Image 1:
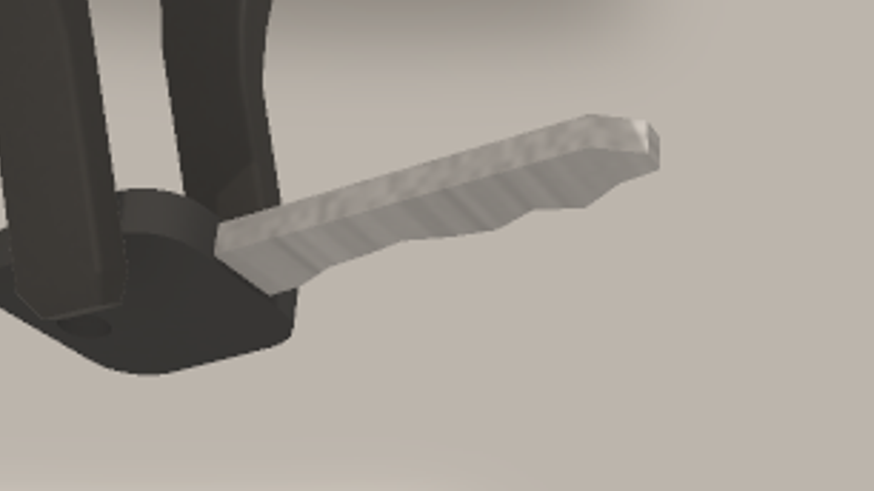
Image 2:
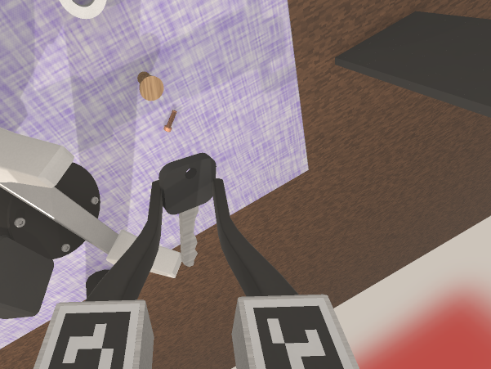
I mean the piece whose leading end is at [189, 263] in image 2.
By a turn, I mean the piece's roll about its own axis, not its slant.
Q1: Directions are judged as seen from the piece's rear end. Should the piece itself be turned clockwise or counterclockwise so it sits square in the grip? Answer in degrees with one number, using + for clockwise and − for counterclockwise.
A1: 28
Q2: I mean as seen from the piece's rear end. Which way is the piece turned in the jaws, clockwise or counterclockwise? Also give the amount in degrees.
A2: Counterclockwise, 28°
